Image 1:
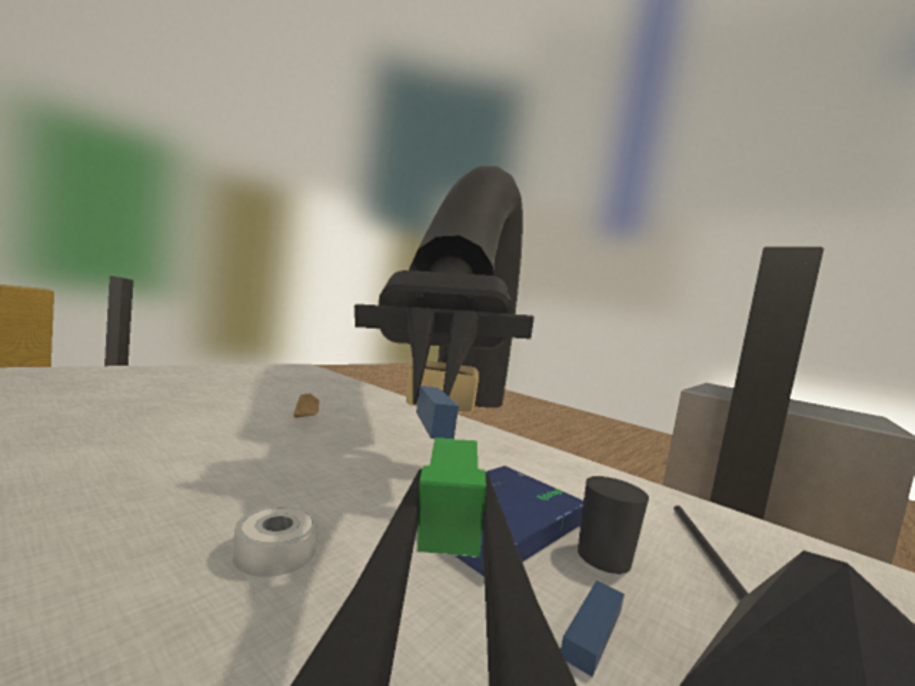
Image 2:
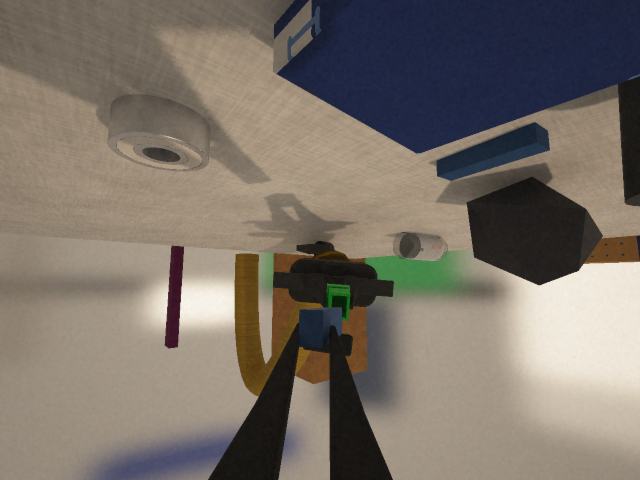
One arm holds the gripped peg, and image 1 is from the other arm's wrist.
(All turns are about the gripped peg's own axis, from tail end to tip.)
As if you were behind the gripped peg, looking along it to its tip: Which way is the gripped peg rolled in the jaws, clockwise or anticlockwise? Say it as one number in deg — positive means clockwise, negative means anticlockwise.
-4
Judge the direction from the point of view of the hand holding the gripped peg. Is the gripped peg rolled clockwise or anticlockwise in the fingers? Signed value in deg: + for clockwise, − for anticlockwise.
-4
